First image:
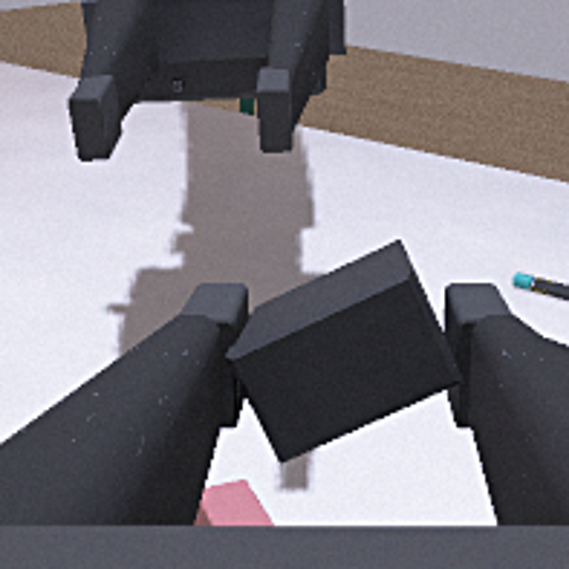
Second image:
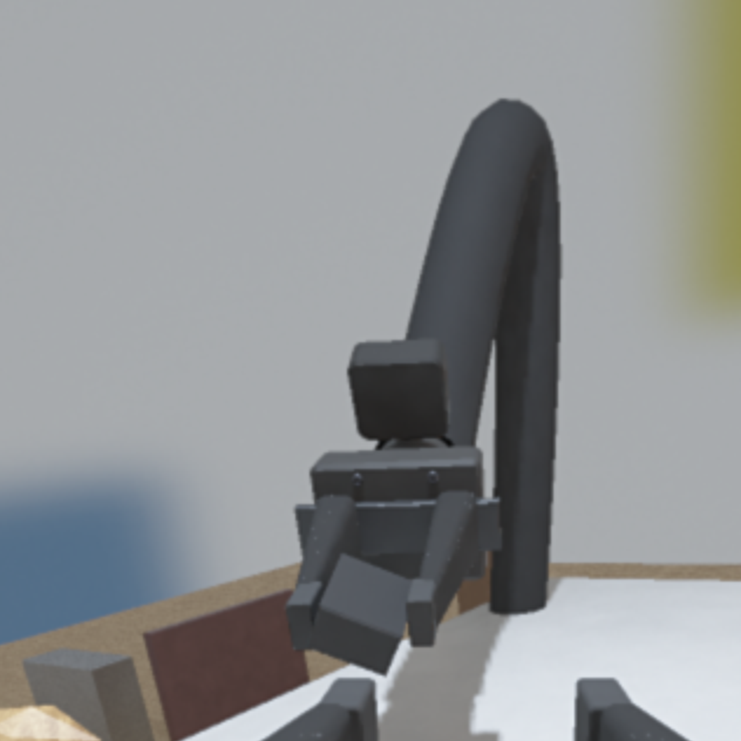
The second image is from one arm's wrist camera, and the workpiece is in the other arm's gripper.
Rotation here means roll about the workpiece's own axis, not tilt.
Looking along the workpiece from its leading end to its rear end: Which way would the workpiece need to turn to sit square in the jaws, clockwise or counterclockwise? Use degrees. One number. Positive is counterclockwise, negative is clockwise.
25
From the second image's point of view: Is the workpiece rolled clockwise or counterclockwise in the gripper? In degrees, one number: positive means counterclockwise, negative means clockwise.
-25
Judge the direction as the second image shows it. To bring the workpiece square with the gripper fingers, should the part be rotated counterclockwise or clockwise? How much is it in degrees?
counterclockwise, 25°
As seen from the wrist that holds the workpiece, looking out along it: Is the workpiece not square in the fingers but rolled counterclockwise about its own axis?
yes
